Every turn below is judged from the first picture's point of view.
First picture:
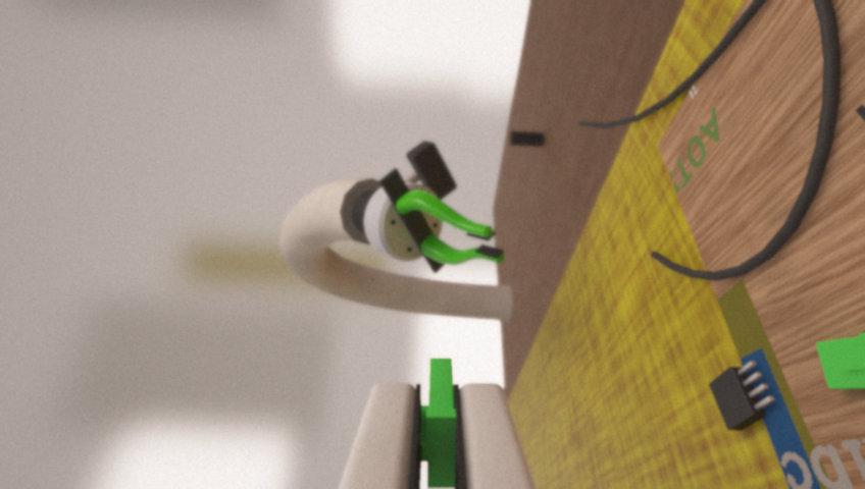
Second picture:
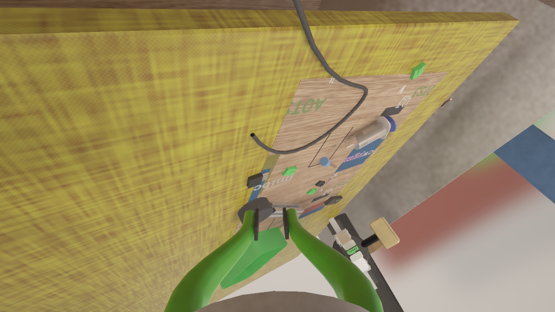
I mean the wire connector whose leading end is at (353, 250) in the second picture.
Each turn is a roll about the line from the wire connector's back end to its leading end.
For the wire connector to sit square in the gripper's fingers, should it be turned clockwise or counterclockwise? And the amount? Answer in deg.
0.0°
